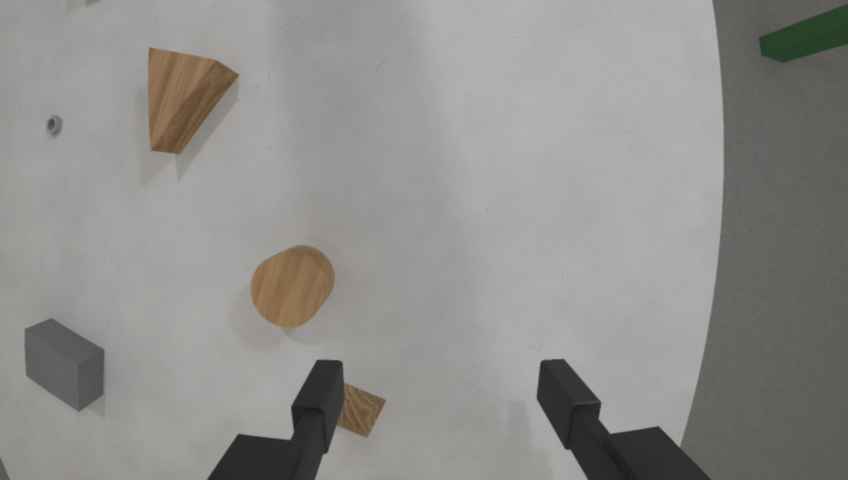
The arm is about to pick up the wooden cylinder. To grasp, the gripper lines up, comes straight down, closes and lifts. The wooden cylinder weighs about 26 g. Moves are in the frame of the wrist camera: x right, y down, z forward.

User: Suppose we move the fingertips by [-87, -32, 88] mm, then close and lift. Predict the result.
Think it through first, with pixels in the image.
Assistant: Open fingertips: [224, 267] and [335, 270]
Their height above the table: 18 mm
Way in: clear.
The fingers overlap it by 19 mm from their tips.
Width at the pads: 37 mm
Once gripped, the pads press on it about 5° from head-on.
Weight: about 26 g
Center of mass: [294, 284], 8 mm horizontally from the middle of where it's gripped
The pads can hold that.
Answer: It's held firmly, and lifts cleanly.
